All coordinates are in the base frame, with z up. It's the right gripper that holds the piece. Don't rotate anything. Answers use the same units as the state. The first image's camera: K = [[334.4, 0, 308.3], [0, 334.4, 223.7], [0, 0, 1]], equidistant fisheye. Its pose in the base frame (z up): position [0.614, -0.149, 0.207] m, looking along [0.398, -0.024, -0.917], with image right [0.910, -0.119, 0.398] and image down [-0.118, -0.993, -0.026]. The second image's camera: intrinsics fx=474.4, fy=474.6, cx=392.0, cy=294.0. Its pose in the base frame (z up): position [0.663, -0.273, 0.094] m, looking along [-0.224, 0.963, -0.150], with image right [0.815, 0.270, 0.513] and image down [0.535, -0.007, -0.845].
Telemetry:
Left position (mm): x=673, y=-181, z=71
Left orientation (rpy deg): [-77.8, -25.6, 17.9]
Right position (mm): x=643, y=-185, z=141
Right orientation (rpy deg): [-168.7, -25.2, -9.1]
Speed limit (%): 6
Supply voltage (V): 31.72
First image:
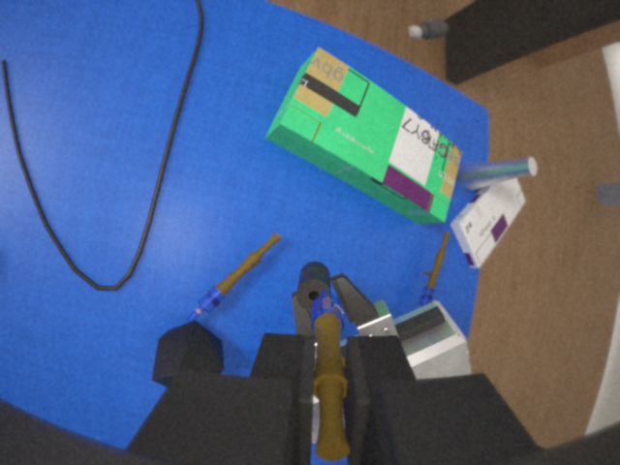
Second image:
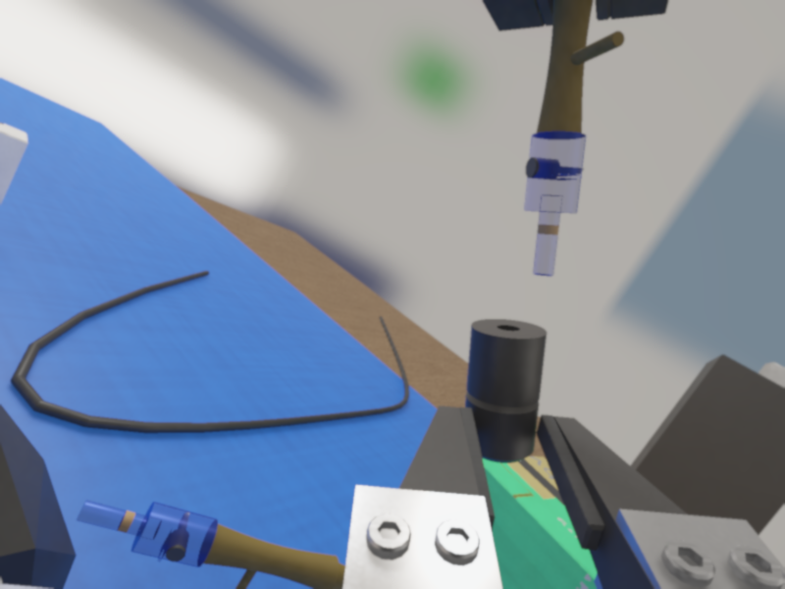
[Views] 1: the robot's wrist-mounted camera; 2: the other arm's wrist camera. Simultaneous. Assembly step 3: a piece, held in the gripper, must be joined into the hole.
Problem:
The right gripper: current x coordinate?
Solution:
643
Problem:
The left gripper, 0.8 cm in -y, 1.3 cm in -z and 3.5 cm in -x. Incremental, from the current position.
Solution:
x=-35, y=-8, z=-13
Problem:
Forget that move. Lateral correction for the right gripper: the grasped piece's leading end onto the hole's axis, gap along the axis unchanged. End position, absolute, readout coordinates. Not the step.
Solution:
x=639, y=-190, z=138
